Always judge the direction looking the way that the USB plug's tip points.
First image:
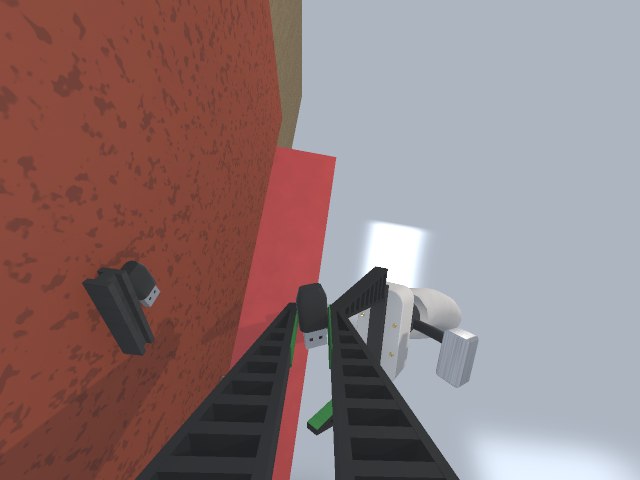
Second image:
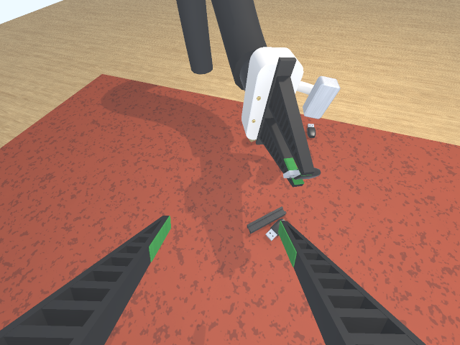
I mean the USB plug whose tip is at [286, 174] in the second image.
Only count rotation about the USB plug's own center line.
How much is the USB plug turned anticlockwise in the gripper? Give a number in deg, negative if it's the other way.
15
